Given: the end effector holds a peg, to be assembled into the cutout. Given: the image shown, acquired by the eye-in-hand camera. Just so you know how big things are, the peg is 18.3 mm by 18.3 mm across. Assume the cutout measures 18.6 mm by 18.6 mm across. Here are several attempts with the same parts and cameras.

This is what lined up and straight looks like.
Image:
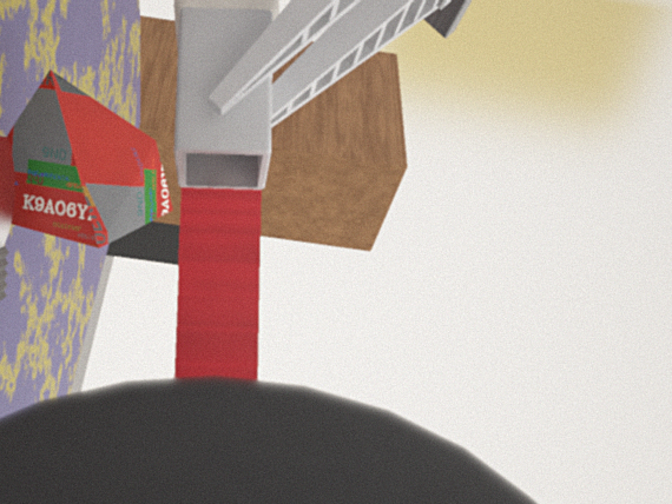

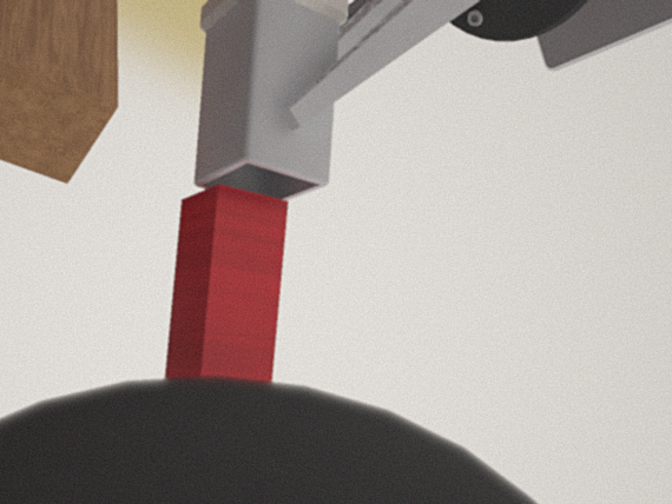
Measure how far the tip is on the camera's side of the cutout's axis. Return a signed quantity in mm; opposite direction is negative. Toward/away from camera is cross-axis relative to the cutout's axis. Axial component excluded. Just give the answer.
-9.7

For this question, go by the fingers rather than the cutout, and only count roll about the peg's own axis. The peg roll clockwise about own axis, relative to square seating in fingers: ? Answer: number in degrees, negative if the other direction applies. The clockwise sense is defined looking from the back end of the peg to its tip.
29

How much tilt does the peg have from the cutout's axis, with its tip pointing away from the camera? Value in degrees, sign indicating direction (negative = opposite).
-3

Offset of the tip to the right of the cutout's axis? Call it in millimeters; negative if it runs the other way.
-5.6

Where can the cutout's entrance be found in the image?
(259, 185)

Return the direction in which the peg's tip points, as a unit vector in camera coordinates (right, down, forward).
[0.09, -1.00, 0.02]

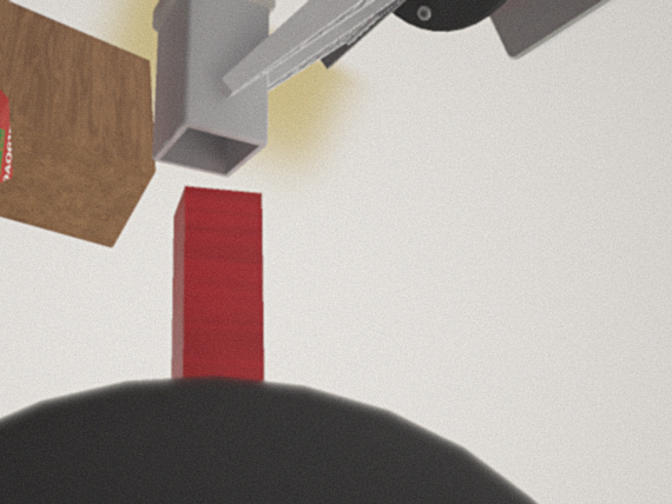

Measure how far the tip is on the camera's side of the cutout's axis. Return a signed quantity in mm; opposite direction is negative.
-0.9

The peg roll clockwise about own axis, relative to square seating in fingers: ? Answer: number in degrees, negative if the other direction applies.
12

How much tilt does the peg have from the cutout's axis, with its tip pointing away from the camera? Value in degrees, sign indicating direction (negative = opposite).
2

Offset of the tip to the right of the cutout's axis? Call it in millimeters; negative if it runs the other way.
2.2

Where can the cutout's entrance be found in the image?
(208, 152)

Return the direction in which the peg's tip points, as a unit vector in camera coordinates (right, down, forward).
[0.00, -0.98, 0.19]

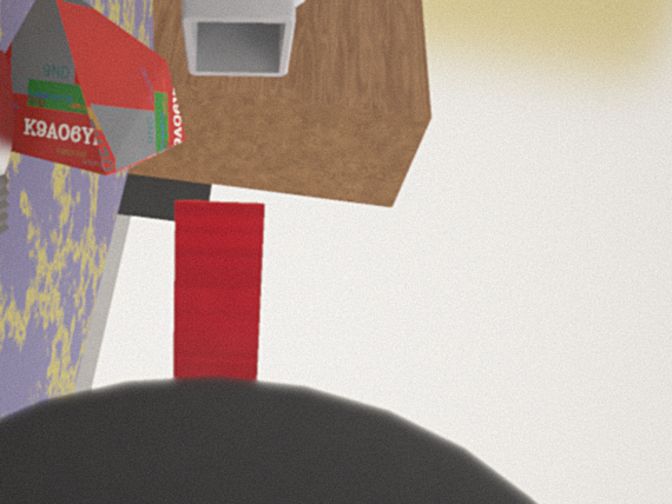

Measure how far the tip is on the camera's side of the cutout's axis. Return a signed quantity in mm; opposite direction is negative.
-6.5

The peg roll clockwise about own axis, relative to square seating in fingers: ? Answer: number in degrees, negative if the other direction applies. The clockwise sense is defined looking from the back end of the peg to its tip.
-2

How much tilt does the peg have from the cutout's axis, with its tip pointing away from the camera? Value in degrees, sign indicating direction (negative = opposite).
-20

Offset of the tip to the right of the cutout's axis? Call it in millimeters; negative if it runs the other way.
-2.7

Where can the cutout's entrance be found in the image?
(237, 49)

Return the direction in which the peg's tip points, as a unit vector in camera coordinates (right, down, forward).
[0.03, -0.97, -0.24]

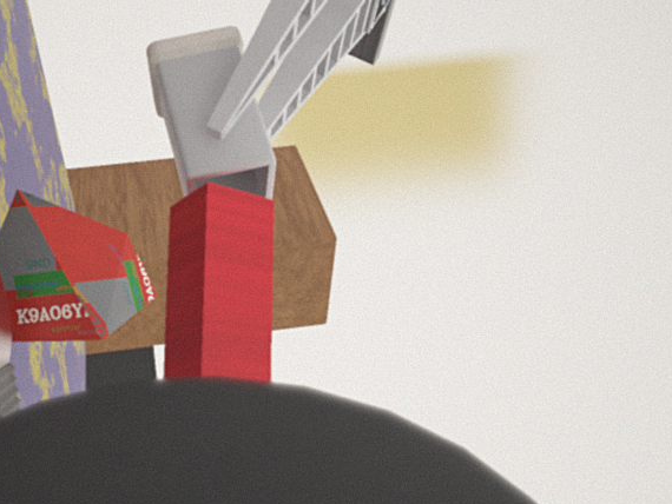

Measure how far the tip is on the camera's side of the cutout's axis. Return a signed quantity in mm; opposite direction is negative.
7.3

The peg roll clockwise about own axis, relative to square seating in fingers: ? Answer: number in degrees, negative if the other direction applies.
31

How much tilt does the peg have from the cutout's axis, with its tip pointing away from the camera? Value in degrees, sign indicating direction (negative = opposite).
-8

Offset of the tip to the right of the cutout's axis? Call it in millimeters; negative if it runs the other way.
-3.2

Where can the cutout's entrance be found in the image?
(231, 194)

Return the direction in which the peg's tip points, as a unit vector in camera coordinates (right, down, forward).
[0.03, -0.99, 0.15]

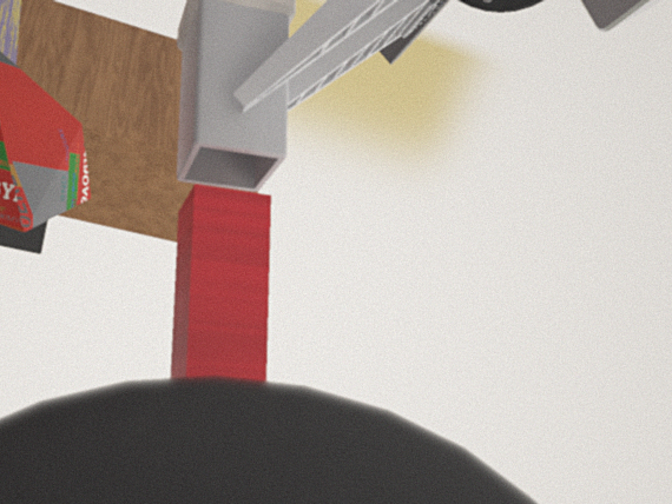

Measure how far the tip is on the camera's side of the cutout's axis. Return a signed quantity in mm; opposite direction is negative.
-1.8

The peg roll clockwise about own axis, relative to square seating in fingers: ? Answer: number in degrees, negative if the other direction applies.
15

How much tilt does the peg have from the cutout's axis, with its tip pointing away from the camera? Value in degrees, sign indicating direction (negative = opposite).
0

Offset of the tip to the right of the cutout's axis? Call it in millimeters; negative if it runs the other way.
-1.3

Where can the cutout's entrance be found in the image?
(229, 169)

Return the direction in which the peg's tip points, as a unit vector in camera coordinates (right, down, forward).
[0.04, -0.99, 0.15]
